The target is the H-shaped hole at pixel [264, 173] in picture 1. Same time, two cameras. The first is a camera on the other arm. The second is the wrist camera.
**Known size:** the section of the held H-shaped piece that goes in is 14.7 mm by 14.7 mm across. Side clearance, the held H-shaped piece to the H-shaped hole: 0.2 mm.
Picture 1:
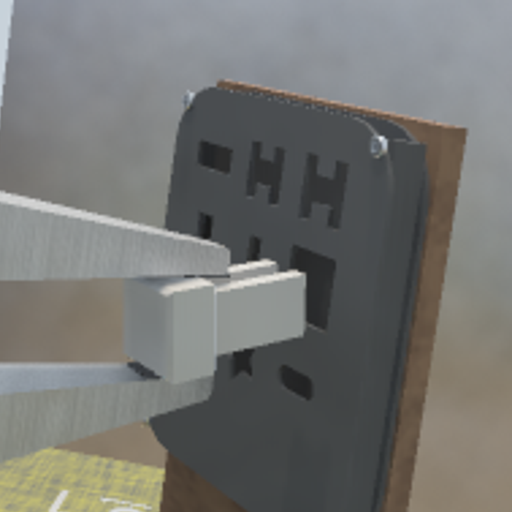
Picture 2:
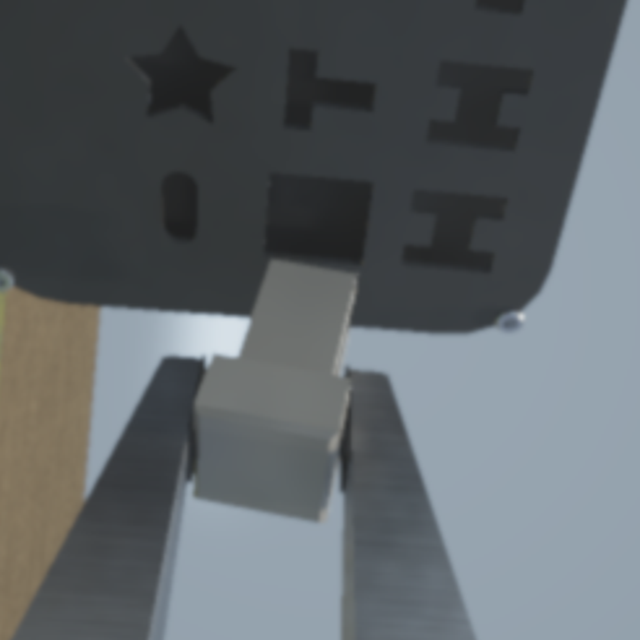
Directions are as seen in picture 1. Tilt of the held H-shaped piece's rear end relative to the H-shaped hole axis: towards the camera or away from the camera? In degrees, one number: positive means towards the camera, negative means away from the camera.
+0.3
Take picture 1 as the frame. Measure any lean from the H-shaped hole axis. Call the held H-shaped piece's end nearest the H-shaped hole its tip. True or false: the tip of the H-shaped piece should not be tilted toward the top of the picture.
True
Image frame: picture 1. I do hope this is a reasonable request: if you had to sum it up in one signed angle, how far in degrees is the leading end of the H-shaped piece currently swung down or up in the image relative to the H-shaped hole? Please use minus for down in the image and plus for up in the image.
+8.9°
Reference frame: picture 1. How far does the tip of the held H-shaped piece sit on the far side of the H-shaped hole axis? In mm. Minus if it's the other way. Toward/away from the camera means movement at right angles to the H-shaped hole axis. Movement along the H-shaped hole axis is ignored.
-27.3
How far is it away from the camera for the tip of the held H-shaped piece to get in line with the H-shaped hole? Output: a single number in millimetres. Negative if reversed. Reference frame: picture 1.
+27.3
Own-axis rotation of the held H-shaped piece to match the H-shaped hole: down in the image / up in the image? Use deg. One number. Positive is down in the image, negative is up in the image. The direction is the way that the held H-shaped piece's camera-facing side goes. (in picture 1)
0.0
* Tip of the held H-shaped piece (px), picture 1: [287, 296]
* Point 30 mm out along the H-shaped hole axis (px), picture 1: [168, 167]
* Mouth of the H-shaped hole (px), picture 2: [478, 107]
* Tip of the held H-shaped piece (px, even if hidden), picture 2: [311, 297]
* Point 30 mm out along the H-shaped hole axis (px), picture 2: [498, 208]
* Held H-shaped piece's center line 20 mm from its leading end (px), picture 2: [288, 377]
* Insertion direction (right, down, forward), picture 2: [0.01, -0.62, 0.78]
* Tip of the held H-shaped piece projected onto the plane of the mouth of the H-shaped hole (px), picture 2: [313, 255]
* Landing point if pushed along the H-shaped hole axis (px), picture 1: [327, 296]
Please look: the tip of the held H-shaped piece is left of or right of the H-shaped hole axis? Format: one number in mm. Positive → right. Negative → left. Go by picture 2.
-29.9
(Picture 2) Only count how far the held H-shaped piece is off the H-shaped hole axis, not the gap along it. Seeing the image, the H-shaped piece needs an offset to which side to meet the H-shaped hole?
The right
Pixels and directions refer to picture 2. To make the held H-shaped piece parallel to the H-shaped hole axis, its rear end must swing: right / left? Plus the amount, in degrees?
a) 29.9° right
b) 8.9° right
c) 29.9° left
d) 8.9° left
b
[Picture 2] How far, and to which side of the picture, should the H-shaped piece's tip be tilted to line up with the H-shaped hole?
8.9° to the left
